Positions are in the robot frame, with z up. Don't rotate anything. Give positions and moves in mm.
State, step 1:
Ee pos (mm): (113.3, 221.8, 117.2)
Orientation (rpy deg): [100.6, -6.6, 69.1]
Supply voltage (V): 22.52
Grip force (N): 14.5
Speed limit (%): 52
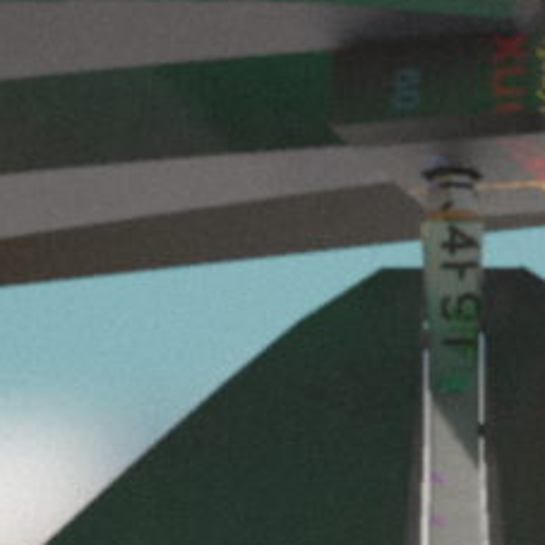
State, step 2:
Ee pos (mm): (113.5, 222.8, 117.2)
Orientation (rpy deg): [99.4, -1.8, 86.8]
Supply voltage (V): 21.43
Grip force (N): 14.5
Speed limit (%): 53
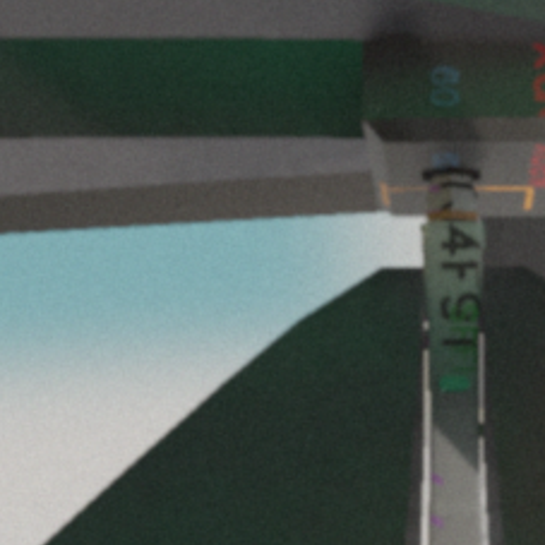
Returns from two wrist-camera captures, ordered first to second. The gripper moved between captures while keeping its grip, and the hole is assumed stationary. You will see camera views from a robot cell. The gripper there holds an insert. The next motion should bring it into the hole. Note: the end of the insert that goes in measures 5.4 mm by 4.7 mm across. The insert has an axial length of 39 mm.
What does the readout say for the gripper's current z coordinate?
117.2 mm
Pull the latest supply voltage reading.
21.43 V
